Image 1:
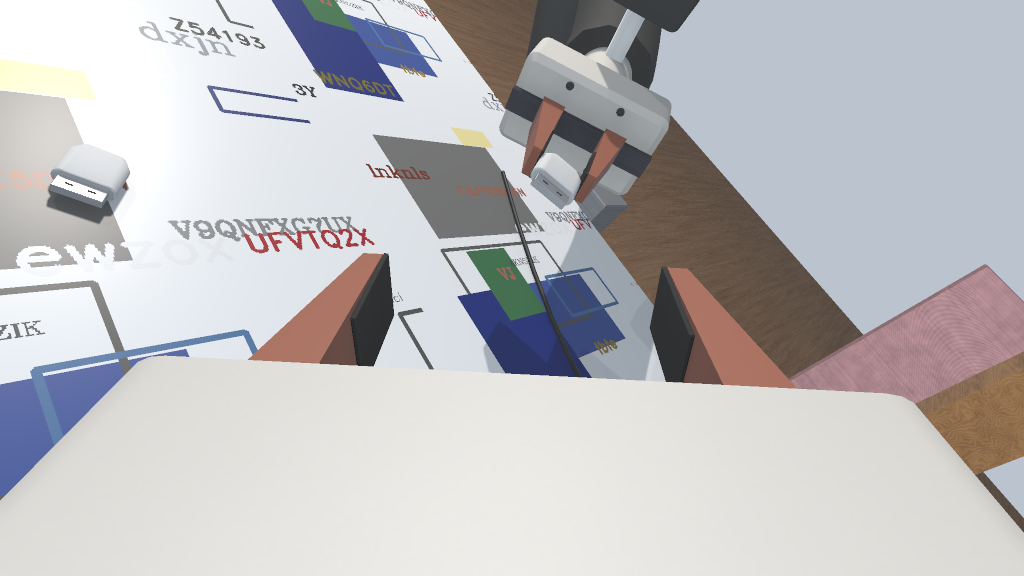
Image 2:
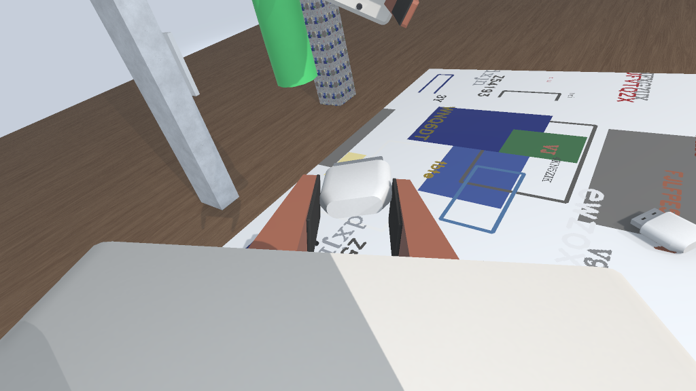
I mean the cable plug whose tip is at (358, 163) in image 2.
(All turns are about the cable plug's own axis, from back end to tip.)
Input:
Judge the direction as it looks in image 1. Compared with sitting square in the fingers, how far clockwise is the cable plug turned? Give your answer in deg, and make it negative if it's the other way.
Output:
+13
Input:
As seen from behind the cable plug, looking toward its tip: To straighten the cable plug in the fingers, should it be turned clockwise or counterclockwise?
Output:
clockwise
